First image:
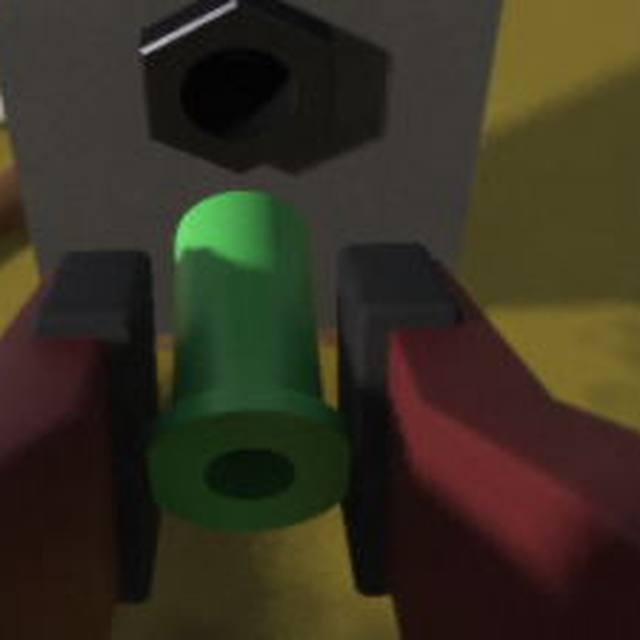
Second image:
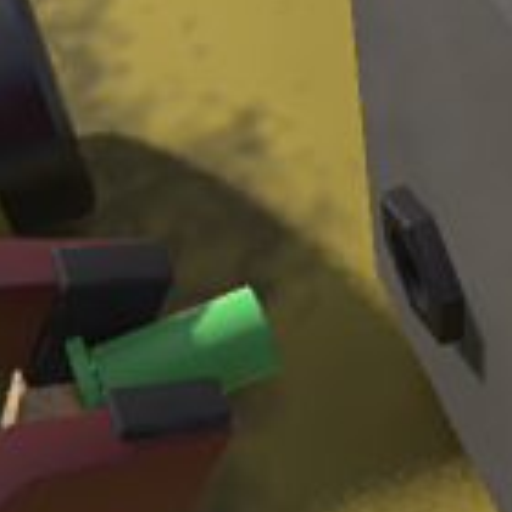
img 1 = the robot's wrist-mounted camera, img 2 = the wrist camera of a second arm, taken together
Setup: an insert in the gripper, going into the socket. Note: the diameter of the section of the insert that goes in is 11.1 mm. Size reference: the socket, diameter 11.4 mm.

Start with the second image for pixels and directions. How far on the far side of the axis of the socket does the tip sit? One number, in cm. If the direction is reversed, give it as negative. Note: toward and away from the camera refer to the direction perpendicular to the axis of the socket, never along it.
-0.01
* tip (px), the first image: (242, 240)
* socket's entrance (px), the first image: (238, 95)
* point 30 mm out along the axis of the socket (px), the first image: (245, 333)
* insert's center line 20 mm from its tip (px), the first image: (249, 438)
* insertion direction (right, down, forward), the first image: [-0.03, -0.71, 0.70]
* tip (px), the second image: (264, 328)
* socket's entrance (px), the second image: (409, 270)
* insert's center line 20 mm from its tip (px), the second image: (111, 389)
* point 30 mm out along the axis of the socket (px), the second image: (188, 359)
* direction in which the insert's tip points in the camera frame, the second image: [0.91, -0.36, 0.20]
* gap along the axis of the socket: 1.99 cm
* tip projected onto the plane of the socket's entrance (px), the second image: (409, 270)
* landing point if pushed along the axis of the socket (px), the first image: (238, 94)
